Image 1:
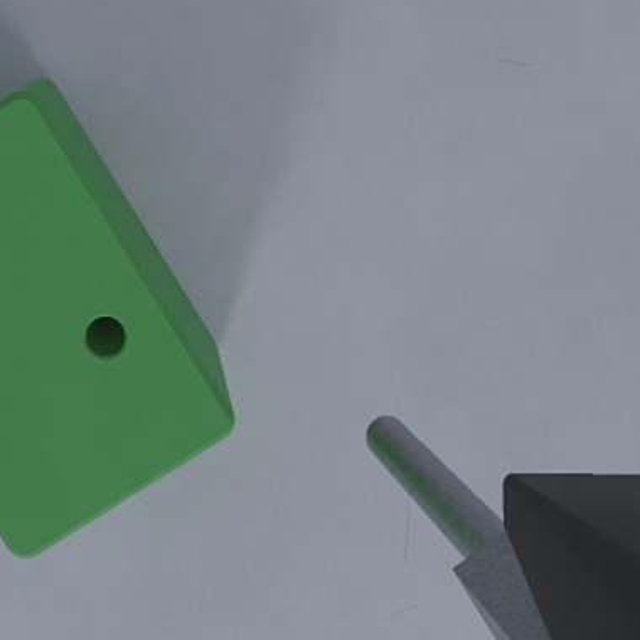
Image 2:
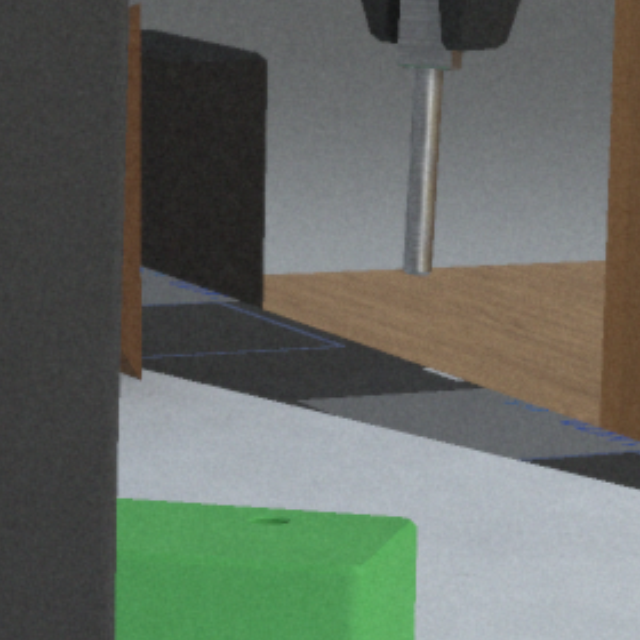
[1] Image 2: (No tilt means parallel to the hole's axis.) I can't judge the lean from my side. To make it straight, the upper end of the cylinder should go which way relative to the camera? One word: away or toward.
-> toward

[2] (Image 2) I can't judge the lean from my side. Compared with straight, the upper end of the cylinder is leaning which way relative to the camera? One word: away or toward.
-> away

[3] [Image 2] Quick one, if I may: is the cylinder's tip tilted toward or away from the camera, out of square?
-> Toward

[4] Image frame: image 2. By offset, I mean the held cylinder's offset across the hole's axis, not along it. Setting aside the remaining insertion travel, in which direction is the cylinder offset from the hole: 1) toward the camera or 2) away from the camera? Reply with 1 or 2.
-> 2

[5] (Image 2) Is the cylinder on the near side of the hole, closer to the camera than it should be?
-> No

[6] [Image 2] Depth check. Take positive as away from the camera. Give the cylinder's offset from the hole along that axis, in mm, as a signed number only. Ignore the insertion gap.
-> +25.1

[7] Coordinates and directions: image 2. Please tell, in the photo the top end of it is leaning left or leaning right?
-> right

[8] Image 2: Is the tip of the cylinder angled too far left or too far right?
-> Too far left

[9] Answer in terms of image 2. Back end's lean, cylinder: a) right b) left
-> a

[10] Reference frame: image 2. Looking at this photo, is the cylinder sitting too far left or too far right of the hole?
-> It's sitting too far right.

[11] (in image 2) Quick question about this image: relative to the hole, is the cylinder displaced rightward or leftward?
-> It's displaced rightward.
